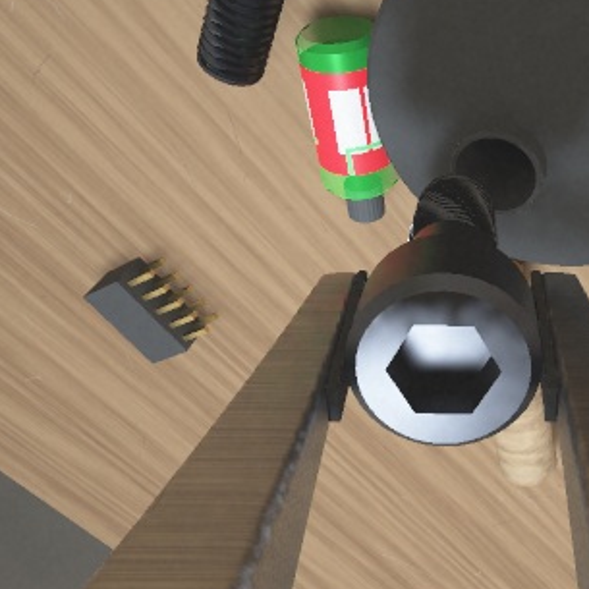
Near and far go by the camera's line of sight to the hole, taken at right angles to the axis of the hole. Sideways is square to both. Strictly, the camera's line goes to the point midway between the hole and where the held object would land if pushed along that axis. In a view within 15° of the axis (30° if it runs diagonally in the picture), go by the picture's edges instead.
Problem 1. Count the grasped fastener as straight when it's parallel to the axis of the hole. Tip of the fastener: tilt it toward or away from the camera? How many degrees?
Toward, 21°

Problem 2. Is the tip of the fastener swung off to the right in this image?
No.

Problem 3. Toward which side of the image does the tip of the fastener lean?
Left

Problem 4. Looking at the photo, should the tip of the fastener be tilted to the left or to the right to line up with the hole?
To the right.

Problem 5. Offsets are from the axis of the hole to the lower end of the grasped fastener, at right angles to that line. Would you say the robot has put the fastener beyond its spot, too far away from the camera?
Yes

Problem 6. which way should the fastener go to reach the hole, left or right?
right

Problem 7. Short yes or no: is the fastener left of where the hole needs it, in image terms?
Yes
